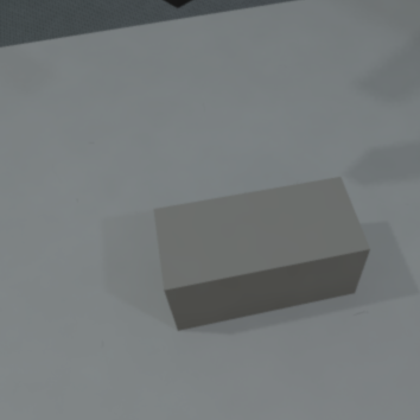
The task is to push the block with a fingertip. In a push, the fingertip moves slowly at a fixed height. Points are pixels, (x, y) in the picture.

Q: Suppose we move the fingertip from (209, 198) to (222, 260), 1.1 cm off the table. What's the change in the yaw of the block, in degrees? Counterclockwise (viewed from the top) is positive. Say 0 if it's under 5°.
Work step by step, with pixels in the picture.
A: In the picture, it goes mostly down.
The center of mass is at (259, 253). Projected to the push's height, it's at (259, 265).
The push's line passes left of the center of mass.
Pushing down, left of the center of mass, turns it counterclockwise.
Answer: 23
